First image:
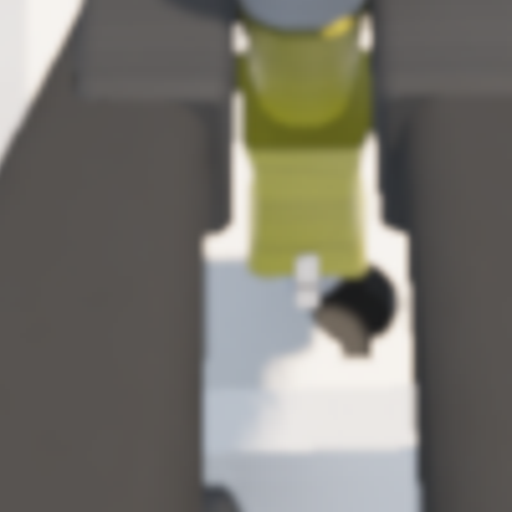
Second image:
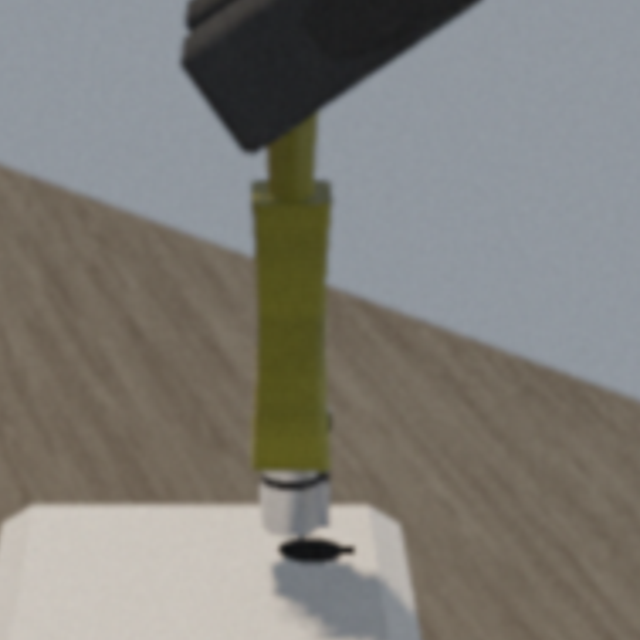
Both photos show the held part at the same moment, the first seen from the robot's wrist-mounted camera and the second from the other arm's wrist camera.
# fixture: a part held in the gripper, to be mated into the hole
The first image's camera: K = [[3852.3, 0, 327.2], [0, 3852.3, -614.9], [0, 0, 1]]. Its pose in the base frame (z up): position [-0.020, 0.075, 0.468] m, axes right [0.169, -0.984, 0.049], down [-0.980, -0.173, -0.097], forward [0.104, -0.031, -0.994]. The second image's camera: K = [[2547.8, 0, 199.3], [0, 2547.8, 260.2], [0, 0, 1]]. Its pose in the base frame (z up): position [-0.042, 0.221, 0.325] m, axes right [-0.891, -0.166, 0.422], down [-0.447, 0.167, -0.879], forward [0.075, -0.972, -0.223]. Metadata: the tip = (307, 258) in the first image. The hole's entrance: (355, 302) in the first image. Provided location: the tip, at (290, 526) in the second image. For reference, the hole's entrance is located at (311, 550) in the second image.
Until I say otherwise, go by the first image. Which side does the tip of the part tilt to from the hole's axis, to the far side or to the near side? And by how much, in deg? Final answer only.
1° to the near side
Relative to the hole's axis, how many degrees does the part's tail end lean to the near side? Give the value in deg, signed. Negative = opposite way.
-1
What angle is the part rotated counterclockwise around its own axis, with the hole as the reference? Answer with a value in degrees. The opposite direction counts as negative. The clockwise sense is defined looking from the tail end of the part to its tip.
-1
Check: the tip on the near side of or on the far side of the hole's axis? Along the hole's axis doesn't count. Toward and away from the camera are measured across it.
far side
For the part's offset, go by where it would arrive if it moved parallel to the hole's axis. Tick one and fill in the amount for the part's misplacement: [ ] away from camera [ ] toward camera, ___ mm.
Away from camera, 1 mm
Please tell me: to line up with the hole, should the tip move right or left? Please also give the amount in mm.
2 mm right
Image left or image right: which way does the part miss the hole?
Image left
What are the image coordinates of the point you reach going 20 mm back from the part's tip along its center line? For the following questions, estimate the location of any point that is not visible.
(304, 114)
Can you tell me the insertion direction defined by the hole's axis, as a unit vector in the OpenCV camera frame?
[0.00, 0.51, 0.86]
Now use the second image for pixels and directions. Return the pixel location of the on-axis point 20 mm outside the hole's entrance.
(315, 258)
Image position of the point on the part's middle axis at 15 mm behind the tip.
(290, 305)
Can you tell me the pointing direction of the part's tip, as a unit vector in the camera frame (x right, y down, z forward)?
[0.01, 0.96, 0.28]
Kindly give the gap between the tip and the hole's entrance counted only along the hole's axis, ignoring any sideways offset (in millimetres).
3
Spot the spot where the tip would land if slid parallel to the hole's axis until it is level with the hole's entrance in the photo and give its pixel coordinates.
(290, 564)
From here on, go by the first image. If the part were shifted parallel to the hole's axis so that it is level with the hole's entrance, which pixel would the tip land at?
(307, 274)
